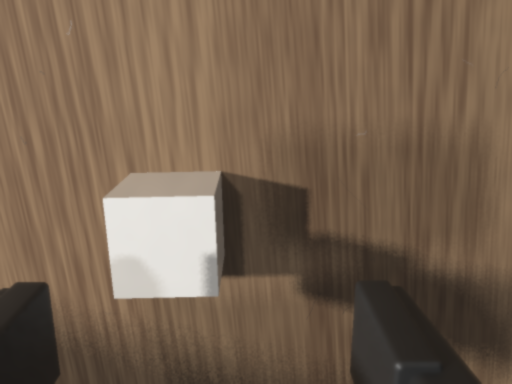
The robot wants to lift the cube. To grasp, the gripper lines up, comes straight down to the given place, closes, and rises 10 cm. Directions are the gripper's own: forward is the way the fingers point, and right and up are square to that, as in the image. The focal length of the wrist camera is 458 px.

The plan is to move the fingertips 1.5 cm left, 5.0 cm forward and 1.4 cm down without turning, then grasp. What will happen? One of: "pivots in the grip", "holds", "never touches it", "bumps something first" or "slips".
holds

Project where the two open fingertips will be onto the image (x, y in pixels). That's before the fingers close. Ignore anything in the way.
[78, 281] and [271, 281]

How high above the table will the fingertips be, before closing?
2.0 cm
